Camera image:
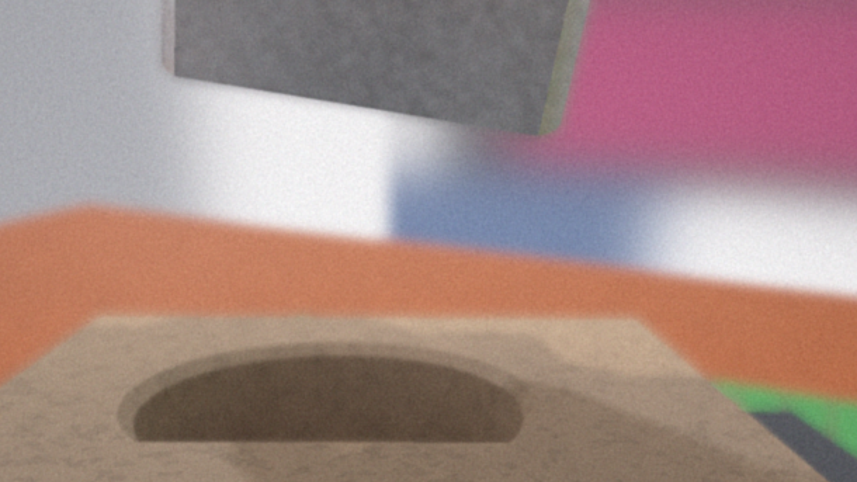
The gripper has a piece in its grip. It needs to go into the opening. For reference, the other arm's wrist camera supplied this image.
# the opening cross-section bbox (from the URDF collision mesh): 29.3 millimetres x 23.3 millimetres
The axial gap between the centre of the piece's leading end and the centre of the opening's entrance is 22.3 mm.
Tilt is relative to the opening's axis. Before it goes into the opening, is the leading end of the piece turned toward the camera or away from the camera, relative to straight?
away
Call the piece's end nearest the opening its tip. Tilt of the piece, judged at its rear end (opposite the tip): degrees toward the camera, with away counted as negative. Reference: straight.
11.6°
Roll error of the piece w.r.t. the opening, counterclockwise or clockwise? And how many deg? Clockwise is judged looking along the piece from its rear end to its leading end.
Clockwise, 1.5°
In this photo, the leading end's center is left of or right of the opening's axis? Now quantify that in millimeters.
Right, 2.8 mm
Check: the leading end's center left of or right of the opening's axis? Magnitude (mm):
Right, 2.8 mm
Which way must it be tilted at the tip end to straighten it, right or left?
right
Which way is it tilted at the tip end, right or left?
left
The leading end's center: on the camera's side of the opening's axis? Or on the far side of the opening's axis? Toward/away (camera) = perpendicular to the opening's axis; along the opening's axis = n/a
Far side
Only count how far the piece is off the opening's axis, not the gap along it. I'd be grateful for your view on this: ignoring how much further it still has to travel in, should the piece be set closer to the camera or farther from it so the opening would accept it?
closer
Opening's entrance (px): (332, 395)
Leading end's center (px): (366, 85)
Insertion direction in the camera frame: [-0.01, 0.95, 0.33]
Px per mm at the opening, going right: 13.1
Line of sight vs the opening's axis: 71.4°
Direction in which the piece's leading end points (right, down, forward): [-0.15, 0.85, 0.50]
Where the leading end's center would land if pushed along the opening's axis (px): (367, 387)
